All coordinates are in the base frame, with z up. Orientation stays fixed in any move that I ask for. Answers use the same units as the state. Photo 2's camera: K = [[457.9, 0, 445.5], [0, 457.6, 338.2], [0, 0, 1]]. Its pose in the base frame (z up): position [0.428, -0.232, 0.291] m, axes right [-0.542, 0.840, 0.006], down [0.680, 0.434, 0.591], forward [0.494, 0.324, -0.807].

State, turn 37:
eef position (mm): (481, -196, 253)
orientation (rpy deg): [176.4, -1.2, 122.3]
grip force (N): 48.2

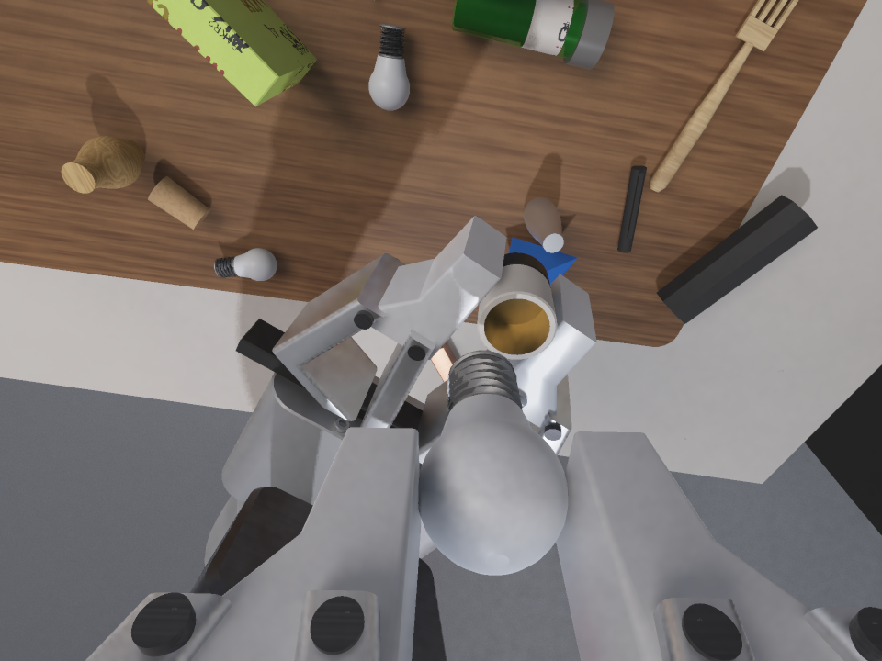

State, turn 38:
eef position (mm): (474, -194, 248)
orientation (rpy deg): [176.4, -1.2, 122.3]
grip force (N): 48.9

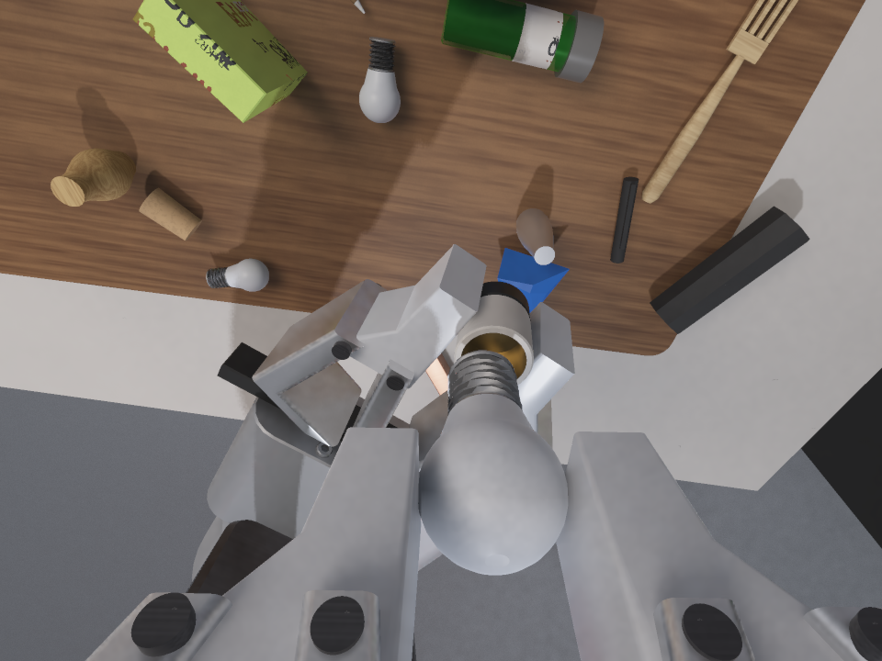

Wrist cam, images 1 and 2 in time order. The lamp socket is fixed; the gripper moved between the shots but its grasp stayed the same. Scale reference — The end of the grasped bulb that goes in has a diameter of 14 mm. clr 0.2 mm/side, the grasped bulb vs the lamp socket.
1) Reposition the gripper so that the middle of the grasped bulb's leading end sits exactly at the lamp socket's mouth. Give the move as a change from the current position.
(0, 4, -8)
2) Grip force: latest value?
48.9 N
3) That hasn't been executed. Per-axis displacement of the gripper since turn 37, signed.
(-7, 2, -5)
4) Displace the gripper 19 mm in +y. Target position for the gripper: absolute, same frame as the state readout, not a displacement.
(474, -175, 248)
